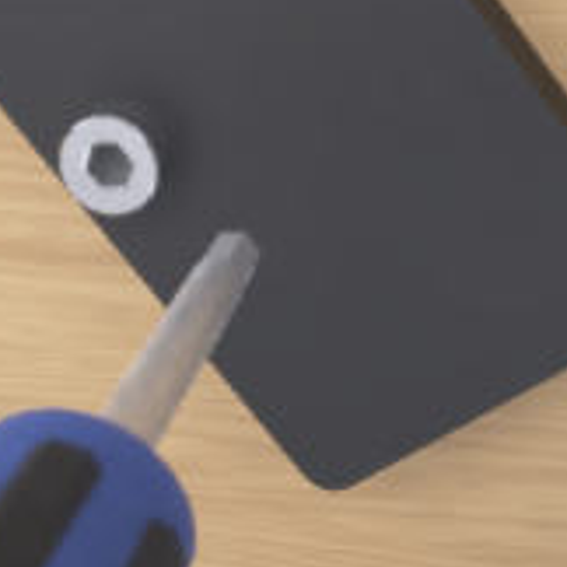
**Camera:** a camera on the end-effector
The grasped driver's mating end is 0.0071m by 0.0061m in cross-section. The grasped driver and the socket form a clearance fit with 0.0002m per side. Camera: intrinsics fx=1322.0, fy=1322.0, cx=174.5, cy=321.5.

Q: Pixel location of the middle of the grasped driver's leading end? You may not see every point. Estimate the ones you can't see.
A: x=236, y=252
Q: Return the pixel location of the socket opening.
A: x=107, y=167
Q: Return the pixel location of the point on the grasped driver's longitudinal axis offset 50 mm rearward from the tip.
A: x=126, y=433
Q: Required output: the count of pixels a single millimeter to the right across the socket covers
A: 6.4
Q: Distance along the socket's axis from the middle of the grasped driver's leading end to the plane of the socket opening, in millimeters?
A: 14.9 mm
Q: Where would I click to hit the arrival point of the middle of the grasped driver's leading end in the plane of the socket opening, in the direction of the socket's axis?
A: x=259, y=214
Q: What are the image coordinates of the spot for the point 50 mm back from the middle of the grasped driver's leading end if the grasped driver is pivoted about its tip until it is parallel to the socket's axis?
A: x=126, y=433
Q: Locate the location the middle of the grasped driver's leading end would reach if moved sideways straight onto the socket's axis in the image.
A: x=73, y=201
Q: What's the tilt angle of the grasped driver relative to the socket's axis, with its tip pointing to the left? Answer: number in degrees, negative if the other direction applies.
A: 0
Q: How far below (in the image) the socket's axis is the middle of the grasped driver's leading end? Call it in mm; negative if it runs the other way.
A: 5.0
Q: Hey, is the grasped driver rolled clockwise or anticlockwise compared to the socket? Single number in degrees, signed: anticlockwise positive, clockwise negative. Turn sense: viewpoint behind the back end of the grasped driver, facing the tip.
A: 0
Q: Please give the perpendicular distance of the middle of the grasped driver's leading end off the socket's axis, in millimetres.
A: 24.1 mm
